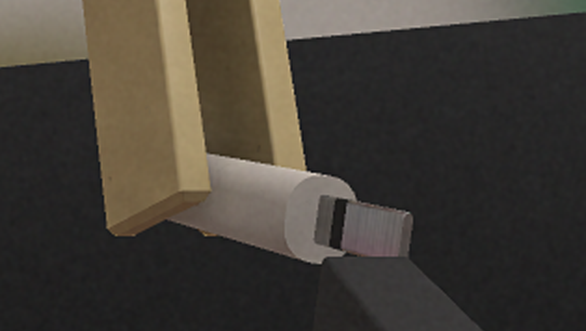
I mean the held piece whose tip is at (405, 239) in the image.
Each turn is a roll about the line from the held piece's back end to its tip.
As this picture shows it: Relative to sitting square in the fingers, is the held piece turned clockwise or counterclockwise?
Clockwise
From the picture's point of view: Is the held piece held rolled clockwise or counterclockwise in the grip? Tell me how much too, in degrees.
6° clockwise
